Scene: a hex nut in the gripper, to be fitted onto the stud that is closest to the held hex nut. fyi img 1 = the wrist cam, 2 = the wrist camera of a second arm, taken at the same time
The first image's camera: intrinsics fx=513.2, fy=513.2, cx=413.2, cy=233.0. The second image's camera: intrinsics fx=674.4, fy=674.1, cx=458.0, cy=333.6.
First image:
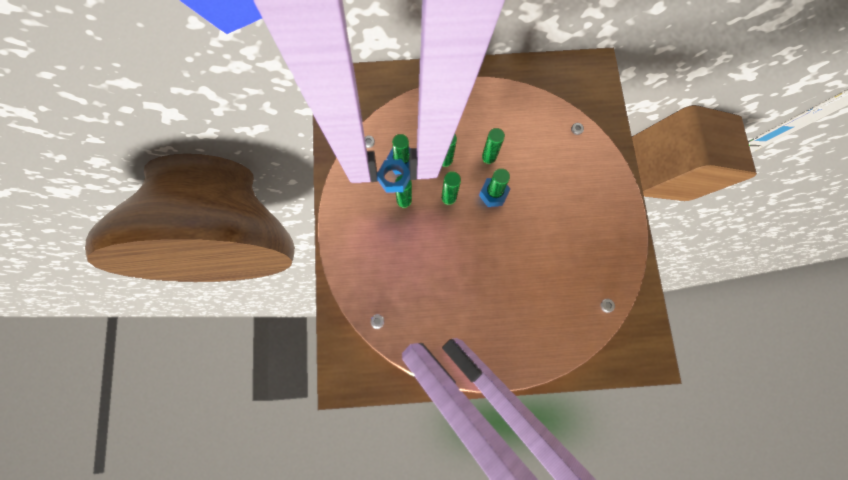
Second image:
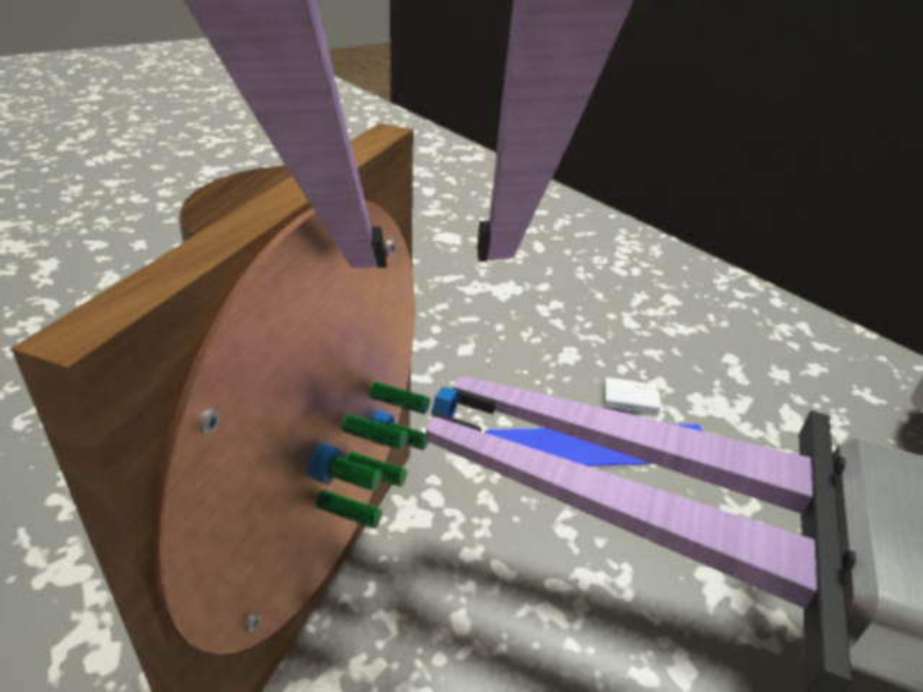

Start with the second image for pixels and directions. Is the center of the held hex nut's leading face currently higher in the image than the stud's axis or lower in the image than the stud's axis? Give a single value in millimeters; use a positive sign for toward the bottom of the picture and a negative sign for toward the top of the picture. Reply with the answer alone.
-1.8

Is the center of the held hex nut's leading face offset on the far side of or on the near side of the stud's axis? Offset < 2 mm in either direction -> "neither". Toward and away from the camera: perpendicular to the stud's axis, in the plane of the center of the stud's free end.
far side

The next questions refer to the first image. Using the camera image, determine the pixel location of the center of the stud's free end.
(403, 182)

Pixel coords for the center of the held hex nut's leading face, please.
(393, 179)

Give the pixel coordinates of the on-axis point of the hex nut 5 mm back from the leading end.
(393, 173)

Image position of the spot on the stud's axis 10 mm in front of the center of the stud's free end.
(402, 170)

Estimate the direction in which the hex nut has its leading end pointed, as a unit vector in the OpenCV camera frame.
[-0.01, 0.30, 0.95]

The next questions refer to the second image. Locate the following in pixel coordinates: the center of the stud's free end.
(426, 405)

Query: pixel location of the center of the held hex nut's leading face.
(437, 402)

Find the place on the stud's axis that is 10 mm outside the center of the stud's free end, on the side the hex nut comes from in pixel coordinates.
(457, 414)

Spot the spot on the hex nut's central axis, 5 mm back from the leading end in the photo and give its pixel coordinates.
(452, 407)

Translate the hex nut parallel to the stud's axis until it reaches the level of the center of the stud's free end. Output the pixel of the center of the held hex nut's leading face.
(430, 400)

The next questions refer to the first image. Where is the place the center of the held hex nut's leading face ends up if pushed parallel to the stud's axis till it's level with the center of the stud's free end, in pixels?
(394, 181)
